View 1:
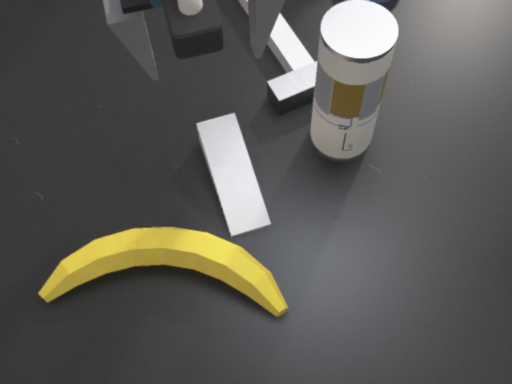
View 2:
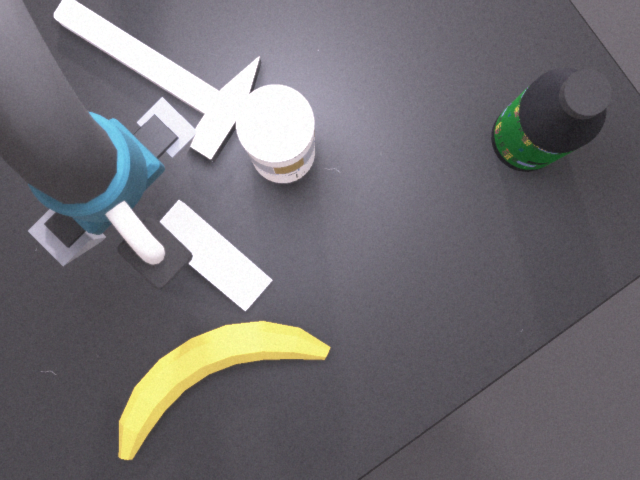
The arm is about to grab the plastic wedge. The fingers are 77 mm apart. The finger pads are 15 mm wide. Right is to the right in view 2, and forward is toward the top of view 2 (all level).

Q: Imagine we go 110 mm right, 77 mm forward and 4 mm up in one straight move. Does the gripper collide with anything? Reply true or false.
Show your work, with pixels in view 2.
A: Path of the gripper's tip: (136, 193) to (284, 88)
Height above the table: 78 mm to 83 mm
After 39 mm, a finger hits the can at (239, 107).
Answer: true
